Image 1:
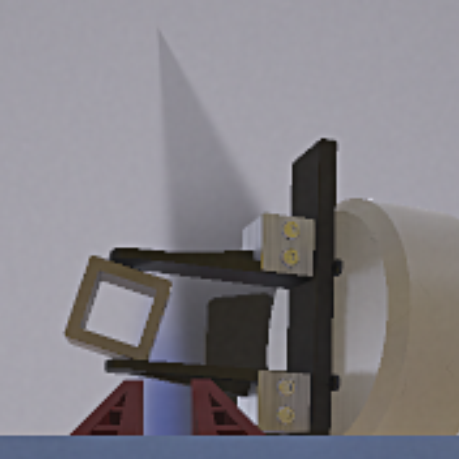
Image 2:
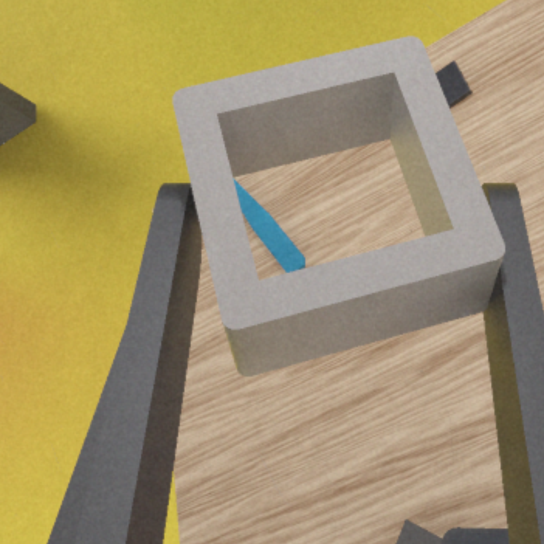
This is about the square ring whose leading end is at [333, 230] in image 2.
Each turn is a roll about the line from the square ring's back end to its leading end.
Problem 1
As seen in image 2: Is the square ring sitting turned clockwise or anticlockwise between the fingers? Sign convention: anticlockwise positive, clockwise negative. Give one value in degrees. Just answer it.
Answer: +16

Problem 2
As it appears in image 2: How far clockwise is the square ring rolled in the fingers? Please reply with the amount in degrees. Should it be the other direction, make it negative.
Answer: -16
